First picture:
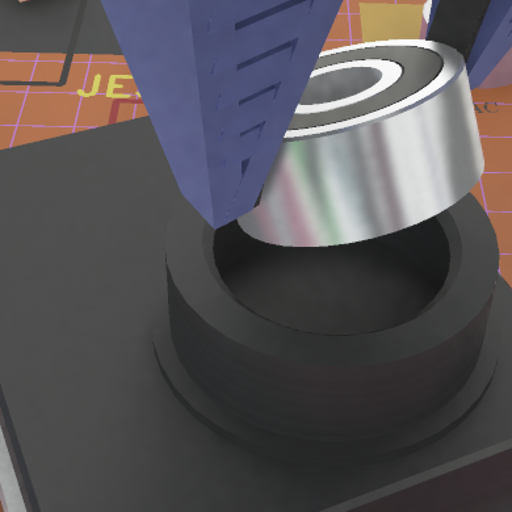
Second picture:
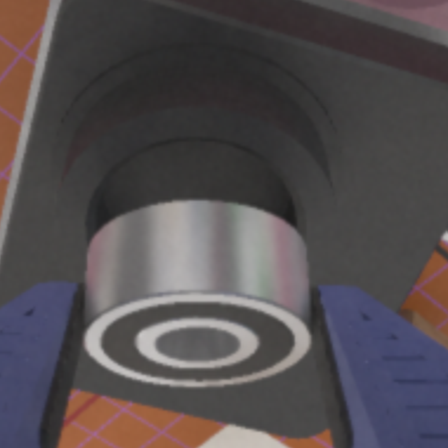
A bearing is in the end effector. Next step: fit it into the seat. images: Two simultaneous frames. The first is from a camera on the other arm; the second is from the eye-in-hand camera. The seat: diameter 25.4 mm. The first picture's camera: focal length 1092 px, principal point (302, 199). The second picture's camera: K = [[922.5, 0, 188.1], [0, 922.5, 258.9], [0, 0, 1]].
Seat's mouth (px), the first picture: (332, 238)
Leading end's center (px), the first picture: (358, 184)
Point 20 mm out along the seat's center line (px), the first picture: (344, 83)
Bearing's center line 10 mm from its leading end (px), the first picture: (335, 91)
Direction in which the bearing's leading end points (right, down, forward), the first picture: [0.24, 0.89, 0.39]
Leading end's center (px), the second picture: (197, 260)
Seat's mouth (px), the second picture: (195, 234)
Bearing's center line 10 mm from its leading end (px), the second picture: (197, 339)
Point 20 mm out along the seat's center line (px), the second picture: (194, 341)
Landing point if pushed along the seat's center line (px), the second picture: (197, 212)
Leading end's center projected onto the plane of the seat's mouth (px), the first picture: (351, 255)
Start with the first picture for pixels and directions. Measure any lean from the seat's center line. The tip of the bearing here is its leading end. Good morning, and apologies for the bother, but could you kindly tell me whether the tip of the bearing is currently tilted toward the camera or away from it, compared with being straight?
Toward
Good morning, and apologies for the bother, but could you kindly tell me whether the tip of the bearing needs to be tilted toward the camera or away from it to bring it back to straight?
Away
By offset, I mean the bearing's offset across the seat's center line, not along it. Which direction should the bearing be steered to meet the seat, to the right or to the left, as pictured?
It should be steered to the left.
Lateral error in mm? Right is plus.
2.2 mm
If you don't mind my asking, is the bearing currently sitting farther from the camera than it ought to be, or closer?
closer
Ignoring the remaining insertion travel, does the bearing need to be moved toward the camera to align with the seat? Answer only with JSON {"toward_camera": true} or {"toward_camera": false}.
{"toward_camera": false}
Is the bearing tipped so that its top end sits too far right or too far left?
left
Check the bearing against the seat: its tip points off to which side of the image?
Right
